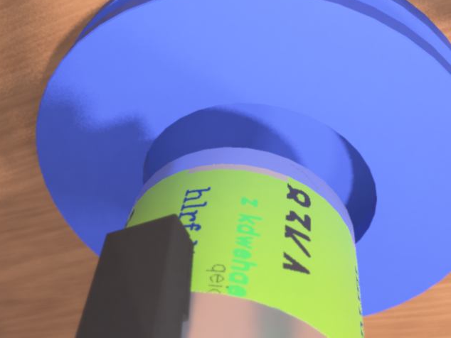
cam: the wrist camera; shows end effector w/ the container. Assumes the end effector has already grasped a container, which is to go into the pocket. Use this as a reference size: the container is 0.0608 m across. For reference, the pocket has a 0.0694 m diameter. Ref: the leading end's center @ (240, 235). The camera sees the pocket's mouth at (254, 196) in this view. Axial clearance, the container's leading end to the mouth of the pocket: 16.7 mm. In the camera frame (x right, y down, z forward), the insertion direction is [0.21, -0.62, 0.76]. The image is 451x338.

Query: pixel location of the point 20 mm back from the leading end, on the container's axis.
(231, 290)

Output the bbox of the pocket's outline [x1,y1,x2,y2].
[143, 103, 376, 270]

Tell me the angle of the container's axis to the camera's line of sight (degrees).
42

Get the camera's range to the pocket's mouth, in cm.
17.6 cm

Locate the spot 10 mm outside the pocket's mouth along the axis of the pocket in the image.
(250, 221)

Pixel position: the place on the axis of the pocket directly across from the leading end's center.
(247, 239)

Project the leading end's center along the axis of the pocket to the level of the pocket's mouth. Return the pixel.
(248, 193)

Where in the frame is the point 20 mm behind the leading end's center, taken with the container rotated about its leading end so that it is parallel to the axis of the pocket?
(228, 296)

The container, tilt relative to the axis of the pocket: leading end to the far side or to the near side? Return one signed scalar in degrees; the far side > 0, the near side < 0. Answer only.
8

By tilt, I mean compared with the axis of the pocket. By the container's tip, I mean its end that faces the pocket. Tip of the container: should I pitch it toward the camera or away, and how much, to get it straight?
Toward, 8°

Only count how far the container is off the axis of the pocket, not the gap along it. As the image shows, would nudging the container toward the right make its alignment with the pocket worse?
No

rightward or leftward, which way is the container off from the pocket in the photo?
leftward

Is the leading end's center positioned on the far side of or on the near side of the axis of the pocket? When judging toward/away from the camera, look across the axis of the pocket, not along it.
Near side
